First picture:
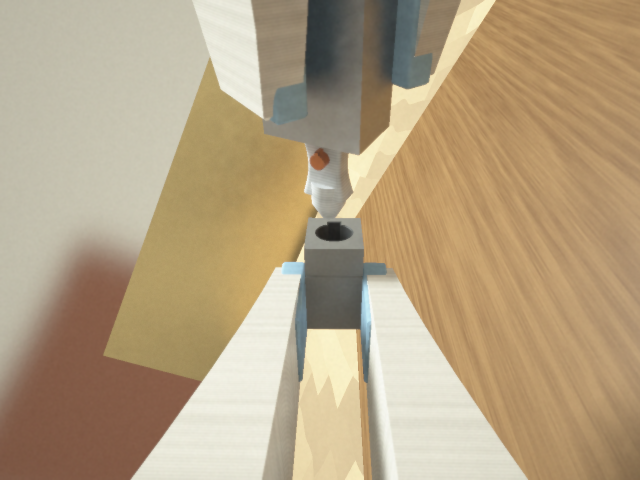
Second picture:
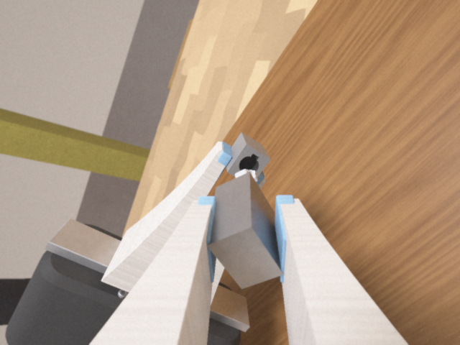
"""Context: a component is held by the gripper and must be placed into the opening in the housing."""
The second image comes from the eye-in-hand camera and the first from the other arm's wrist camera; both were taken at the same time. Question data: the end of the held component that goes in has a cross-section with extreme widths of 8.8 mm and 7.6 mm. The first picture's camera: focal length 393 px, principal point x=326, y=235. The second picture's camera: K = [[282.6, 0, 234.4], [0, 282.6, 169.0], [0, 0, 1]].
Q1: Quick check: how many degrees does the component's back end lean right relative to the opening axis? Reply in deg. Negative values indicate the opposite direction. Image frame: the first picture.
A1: -1
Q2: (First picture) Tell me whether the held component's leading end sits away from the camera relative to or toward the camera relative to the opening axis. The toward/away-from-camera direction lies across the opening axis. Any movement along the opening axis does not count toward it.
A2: Toward
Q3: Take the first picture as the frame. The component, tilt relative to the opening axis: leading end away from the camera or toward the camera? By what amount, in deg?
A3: Away, 10°
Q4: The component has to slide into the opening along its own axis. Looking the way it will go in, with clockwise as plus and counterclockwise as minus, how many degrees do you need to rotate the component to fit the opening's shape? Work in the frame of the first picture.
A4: -28°
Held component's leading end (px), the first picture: x=329, y=214
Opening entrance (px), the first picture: x=334, y=232
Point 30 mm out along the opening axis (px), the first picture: x=334, y=102
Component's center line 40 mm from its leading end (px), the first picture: x=325, y=17
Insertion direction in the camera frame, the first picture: [0.01, 0.88, 0.48]
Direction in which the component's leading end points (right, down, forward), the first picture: [0.02, 0.78, 0.62]
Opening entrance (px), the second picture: x=248, y=165
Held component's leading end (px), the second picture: x=245, y=173
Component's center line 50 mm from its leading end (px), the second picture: x=246, y=260
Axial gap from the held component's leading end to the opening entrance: 5.8 mm
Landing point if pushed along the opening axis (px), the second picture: x=244, y=168
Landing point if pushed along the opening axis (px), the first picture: x=329, y=236
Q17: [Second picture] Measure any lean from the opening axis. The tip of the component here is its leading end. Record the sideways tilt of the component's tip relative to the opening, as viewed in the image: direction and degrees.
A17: Right, 8°
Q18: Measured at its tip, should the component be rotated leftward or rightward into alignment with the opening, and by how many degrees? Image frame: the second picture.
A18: Leftward, 8°
